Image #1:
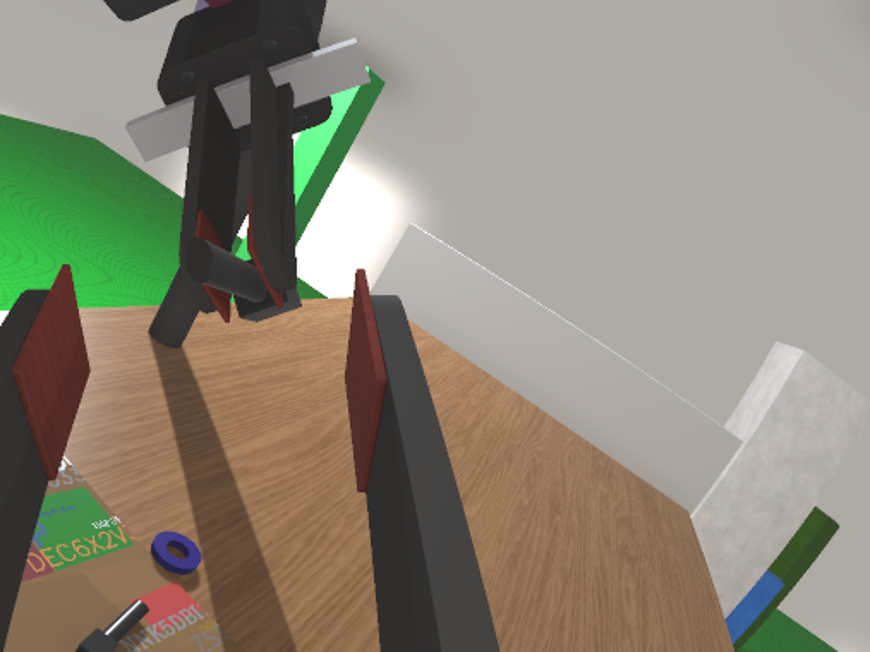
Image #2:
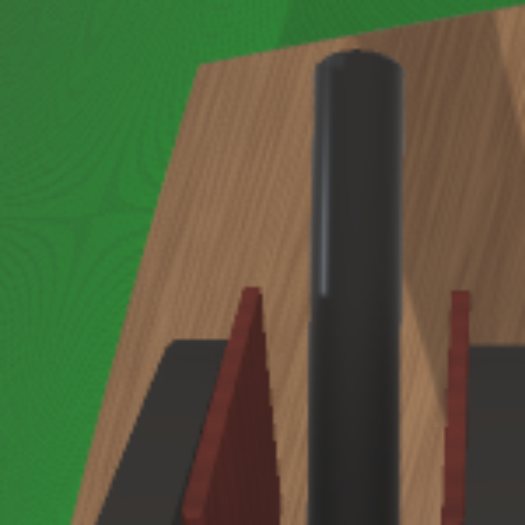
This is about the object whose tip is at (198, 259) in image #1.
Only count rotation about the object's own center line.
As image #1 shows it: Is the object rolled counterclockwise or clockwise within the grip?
counterclockwise
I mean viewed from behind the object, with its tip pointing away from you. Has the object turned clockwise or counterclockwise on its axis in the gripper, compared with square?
clockwise
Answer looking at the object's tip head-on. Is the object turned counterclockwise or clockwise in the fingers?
counterclockwise
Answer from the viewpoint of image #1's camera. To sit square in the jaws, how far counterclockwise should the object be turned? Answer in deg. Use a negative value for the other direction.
-3.5
